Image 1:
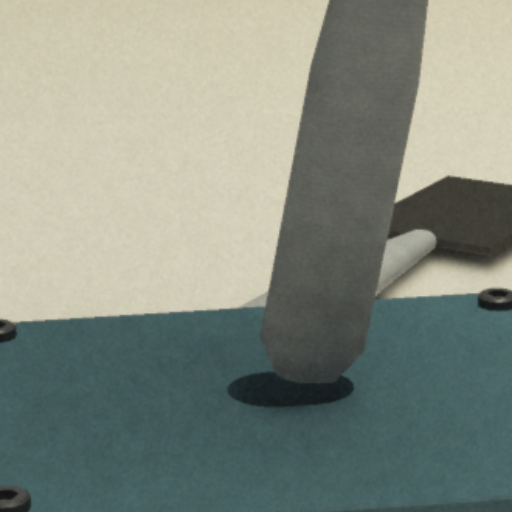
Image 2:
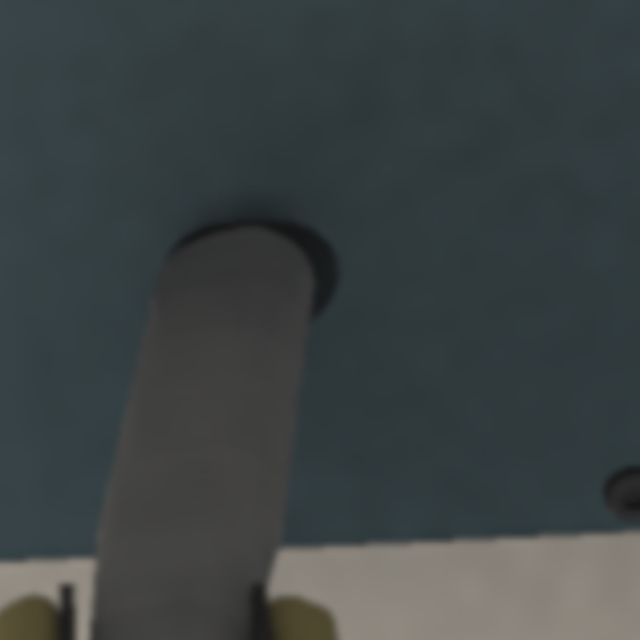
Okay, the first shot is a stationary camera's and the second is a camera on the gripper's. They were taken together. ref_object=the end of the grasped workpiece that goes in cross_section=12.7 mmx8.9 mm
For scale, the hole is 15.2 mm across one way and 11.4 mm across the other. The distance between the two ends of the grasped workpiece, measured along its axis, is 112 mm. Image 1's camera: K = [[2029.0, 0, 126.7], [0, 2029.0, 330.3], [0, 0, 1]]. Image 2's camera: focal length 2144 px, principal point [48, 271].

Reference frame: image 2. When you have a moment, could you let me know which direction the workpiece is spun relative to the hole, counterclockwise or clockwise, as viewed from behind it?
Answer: Counterclockwise
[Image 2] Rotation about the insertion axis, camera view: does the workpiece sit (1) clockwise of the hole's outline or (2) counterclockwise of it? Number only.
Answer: 2
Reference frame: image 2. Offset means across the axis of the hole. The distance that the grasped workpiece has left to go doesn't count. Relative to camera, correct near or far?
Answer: Far
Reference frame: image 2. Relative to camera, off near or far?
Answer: Near
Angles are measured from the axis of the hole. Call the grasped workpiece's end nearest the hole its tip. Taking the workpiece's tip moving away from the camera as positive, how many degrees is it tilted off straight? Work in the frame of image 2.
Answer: 2°
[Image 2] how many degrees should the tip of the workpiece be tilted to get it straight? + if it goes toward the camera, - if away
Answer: +2°
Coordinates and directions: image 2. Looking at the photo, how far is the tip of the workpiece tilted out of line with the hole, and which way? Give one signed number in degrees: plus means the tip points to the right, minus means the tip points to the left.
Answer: 11°
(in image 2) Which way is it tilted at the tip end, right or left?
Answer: right
